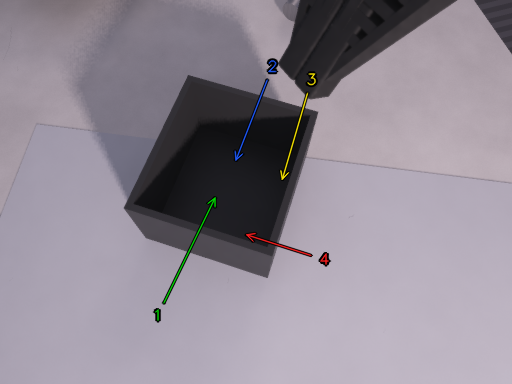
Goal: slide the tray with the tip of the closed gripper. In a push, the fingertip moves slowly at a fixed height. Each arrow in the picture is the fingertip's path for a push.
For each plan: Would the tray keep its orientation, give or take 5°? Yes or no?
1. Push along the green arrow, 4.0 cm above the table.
Yes
